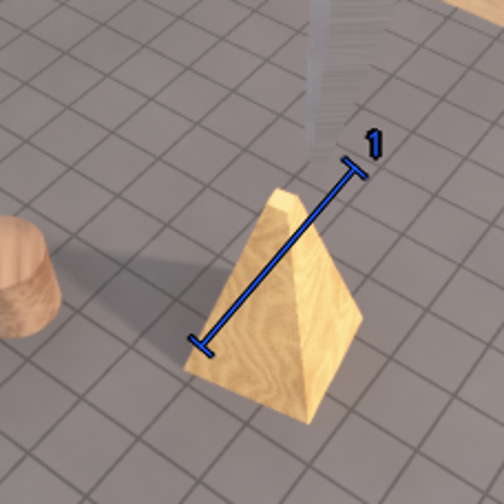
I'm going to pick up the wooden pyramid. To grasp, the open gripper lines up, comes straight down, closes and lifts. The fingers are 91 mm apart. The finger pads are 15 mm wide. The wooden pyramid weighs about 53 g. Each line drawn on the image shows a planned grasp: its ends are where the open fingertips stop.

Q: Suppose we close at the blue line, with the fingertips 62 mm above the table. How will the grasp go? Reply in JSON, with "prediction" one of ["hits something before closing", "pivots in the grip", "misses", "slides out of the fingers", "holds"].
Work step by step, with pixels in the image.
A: Open fingertips: (201, 346) and (354, 168)
Way in: clear.
The fingers overlap it by 22 mm from their tips.
Width at the pads: 20 mm
Once gripped, the pads press on it about 15° from head-on.
Weight: about 53 g
Center of mass: (276, 308), 2 mm horizontally from the middle of where it's gripped
The pads can hold that.
Answer: {"prediction": "holds"}
